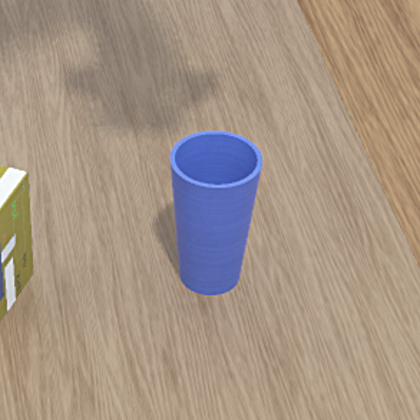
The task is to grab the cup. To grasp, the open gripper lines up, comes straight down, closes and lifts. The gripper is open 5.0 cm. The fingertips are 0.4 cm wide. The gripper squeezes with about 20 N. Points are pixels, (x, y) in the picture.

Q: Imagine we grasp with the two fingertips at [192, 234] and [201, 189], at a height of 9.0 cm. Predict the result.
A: It's held firmly, and lifts cleanly.
